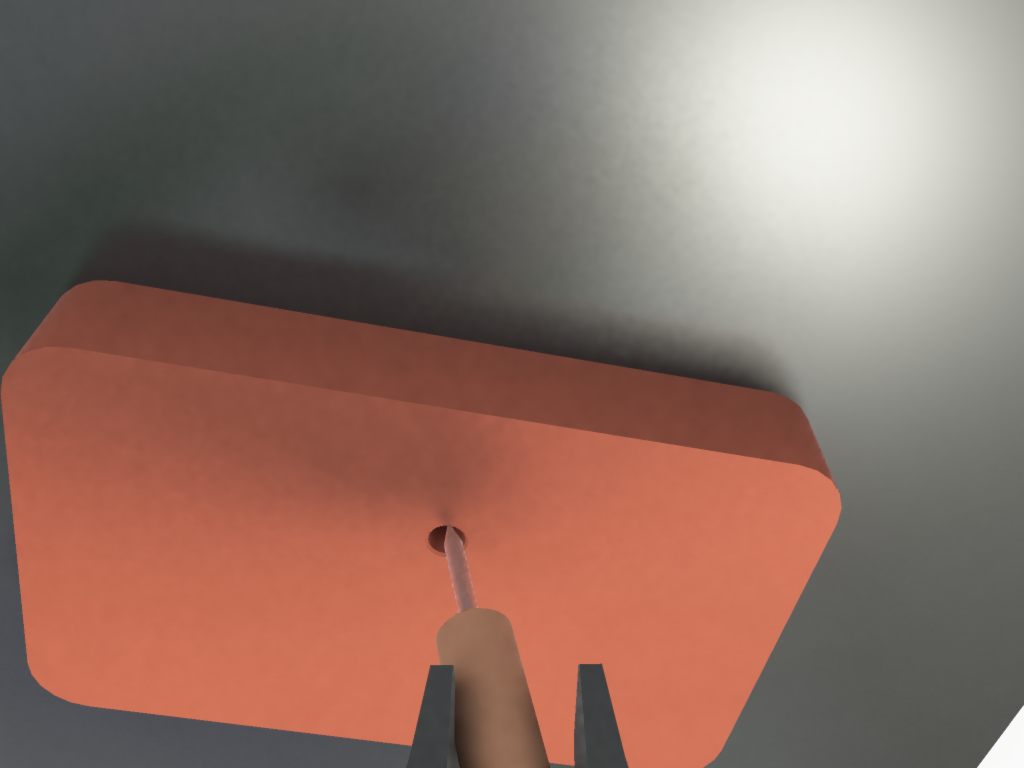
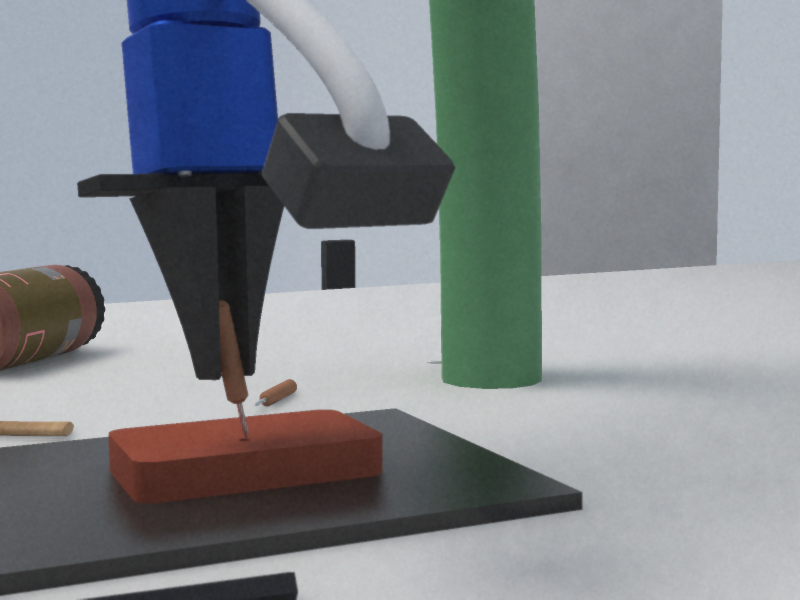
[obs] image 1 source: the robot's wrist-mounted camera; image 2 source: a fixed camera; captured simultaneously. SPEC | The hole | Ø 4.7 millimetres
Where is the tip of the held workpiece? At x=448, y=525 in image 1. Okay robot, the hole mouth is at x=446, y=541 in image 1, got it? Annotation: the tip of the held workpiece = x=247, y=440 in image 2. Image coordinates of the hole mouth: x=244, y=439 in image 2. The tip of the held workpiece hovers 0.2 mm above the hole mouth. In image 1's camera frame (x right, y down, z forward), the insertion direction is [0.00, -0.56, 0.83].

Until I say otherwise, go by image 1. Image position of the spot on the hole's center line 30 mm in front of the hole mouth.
x=431, y=746
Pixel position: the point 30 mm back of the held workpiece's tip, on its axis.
x=495, y=727
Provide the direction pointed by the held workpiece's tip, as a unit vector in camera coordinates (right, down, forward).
[-0.20, -0.56, 0.80]
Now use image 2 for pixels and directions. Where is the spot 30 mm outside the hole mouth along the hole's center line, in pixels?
x=243, y=364
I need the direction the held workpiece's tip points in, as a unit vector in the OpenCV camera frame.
[0.18, 0.96, 0.21]
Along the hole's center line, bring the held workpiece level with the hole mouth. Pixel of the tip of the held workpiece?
x=247, y=440
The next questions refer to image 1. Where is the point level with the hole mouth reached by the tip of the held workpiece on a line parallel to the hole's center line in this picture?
x=448, y=524
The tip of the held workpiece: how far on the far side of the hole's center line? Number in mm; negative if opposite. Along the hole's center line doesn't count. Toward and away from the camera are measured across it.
-3
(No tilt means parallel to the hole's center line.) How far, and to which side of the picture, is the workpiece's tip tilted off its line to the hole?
11.6° to the left
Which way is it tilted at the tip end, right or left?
left
